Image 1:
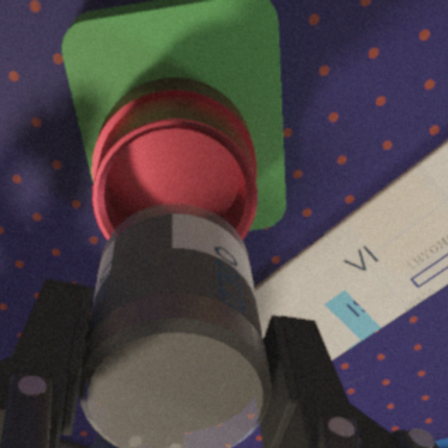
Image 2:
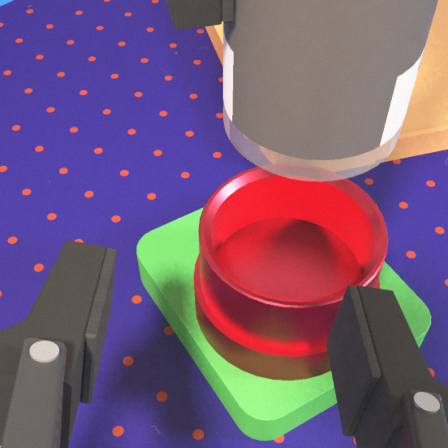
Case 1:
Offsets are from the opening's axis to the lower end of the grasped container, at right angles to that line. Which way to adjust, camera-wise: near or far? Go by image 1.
Near.
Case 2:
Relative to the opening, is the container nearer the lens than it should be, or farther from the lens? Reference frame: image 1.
Farther
